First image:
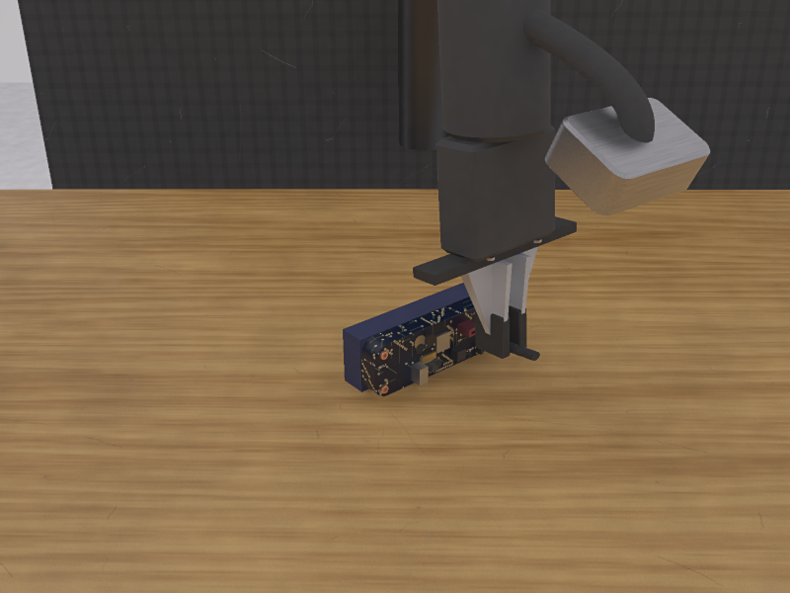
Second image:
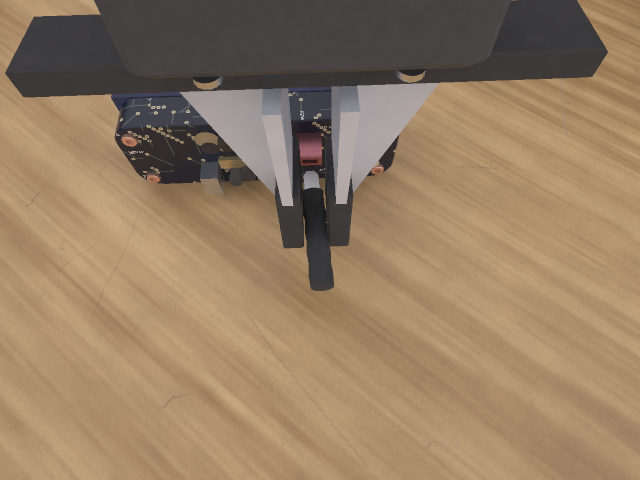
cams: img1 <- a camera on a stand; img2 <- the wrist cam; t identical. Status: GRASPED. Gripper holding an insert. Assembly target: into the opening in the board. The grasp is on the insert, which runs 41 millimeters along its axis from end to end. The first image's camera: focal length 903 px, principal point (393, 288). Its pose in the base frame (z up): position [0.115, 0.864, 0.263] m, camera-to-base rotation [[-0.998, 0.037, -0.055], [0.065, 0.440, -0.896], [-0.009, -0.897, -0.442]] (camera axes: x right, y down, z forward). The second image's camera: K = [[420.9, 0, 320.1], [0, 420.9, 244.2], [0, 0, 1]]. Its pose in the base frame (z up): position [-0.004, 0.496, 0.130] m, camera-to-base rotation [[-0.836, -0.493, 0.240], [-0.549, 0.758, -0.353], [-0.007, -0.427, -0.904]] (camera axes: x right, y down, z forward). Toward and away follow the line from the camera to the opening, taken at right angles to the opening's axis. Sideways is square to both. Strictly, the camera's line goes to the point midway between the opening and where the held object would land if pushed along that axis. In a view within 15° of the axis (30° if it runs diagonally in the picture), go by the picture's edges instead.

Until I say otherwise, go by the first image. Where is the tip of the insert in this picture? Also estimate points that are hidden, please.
(478, 336)
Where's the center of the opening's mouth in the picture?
(474, 331)
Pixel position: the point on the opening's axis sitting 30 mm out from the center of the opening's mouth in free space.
(514, 352)
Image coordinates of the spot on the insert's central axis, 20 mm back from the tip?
(505, 345)
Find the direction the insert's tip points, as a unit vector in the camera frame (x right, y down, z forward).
[-0.67, -0.22, 0.71]
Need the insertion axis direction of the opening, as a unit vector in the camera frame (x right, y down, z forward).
[-0.63, -0.34, 0.70]
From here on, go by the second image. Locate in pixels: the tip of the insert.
(310, 171)
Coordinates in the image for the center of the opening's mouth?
(309, 161)
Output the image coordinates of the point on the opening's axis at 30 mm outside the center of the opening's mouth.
(313, 247)
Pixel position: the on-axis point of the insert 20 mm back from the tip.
(315, 223)
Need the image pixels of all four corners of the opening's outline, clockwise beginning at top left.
(302, 160), (317, 159), (317, 162), (302, 163)
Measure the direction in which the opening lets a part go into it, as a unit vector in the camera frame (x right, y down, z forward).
[-0.04, -0.90, 0.43]
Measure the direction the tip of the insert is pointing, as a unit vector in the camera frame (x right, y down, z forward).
[-0.09, -0.85, 0.53]
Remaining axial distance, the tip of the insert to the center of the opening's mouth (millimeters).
3 mm
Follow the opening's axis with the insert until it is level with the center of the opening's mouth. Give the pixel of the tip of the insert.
(310, 164)
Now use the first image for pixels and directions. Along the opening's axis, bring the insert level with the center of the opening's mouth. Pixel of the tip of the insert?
(474, 334)
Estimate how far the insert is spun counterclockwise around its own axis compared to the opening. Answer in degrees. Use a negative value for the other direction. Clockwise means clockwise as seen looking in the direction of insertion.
0.0
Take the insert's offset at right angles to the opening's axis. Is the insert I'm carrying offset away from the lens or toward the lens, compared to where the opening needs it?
It's offset away from the lens.
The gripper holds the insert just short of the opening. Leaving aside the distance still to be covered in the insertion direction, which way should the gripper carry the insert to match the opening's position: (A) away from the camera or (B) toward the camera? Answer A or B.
B
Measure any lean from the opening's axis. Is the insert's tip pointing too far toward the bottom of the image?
Yes
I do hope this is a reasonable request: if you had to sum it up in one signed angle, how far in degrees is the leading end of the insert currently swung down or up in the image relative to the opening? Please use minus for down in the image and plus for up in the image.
-7.0°
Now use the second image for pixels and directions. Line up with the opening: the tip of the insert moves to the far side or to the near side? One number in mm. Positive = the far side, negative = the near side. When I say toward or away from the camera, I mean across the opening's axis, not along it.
-2
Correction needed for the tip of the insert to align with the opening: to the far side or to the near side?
Near side
